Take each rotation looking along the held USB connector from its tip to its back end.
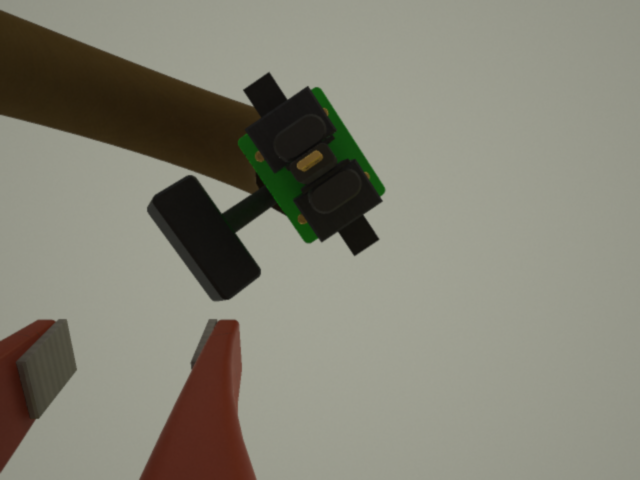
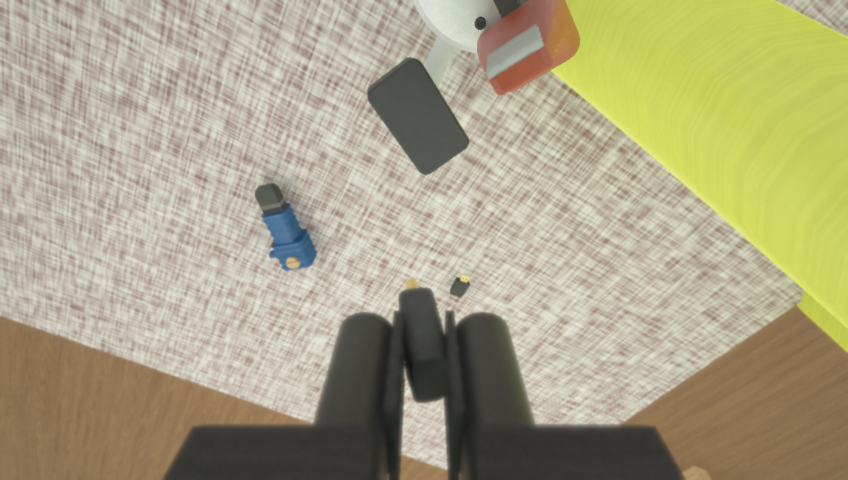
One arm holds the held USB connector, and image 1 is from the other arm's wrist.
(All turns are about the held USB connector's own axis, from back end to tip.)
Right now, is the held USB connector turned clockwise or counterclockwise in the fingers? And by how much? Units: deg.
0 degrees
